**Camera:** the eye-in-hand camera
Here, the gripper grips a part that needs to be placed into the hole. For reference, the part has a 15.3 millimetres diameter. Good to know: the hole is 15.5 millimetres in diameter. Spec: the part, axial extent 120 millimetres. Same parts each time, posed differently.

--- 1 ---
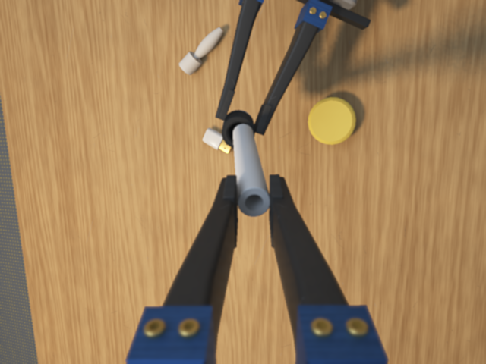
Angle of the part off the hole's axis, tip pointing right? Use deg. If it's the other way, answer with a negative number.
-2

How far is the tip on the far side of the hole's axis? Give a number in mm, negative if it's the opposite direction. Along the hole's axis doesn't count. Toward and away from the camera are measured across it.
1

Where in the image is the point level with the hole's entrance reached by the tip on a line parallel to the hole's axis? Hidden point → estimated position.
x=243, y=133

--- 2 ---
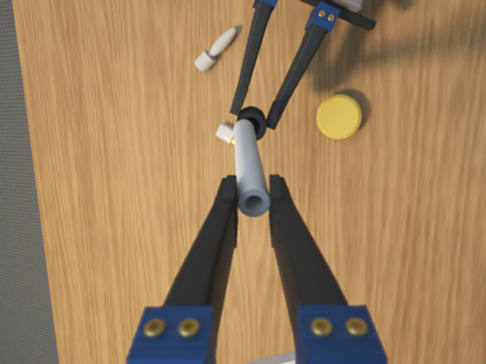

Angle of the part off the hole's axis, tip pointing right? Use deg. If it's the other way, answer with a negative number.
-3

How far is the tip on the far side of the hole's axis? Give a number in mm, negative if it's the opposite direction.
-5

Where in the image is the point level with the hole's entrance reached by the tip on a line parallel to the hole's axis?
x=244, y=121

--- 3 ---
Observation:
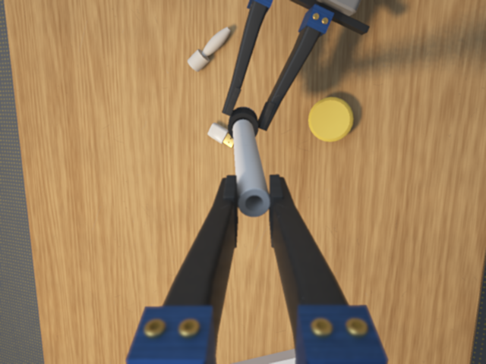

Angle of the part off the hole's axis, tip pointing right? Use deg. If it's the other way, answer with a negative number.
-3

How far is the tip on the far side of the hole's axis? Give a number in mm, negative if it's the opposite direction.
-5

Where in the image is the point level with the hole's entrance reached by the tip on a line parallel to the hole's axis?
x=243, y=121

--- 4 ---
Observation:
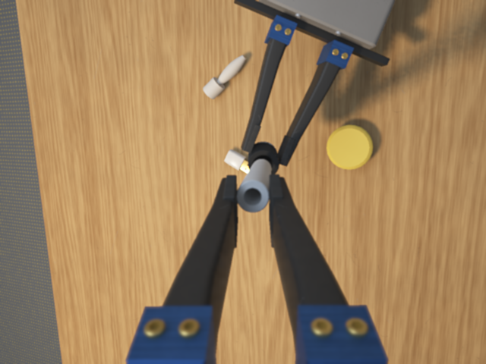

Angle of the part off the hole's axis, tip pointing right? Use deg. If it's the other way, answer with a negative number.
2

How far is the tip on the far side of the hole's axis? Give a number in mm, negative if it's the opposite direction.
-2

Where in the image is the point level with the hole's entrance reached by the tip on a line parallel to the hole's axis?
x=261, y=163
